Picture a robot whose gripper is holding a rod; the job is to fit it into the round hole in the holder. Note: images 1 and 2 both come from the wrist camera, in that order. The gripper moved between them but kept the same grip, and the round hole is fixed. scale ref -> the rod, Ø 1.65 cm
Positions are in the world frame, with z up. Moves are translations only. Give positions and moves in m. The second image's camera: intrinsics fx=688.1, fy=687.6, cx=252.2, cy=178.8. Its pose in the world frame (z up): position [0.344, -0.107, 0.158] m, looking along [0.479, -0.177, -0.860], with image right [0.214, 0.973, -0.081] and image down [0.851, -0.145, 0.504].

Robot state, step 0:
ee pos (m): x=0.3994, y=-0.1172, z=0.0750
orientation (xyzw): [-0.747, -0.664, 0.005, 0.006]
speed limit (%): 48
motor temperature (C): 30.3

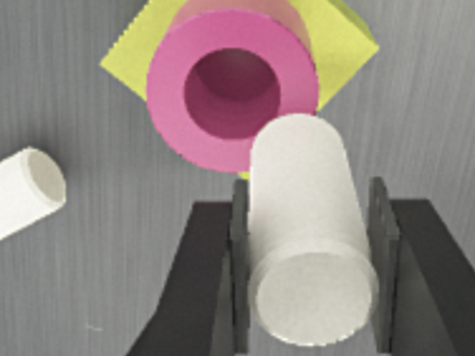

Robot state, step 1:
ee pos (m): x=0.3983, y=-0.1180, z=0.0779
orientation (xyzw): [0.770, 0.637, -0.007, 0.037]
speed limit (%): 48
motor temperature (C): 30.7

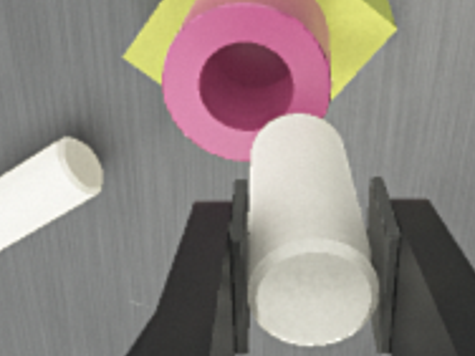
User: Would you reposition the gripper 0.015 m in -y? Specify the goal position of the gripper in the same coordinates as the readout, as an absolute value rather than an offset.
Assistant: x=0.3983, y=-0.1330, z=0.0779

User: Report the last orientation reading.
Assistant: [0.770, 0.637, -0.007, 0.037]
